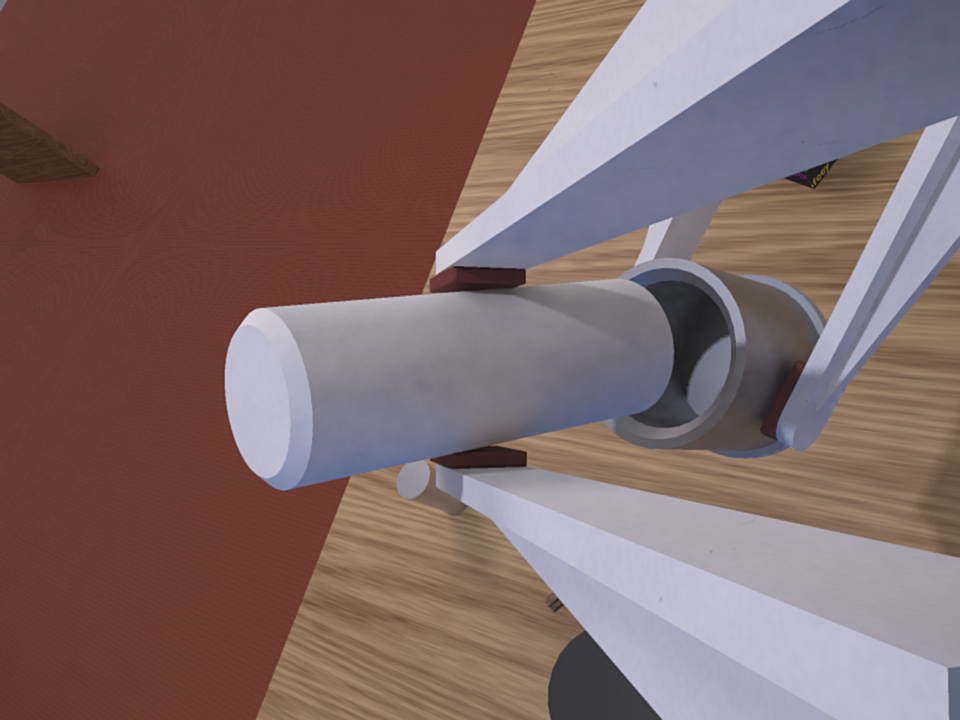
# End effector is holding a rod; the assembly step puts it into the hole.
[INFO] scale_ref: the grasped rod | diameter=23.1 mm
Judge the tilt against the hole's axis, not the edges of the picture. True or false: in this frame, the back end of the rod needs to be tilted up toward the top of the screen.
True
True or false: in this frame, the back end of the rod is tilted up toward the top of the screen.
False
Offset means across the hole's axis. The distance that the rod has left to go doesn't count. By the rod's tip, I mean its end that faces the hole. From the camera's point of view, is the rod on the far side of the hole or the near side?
The near side
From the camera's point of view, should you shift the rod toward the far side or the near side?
The far side
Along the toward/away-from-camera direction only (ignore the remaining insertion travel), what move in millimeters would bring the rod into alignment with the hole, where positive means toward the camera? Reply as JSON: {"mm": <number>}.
{"mm": -2.3}
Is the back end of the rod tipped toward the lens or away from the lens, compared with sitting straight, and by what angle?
Away from the lens, 6°
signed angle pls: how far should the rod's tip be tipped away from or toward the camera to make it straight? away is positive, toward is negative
+6°
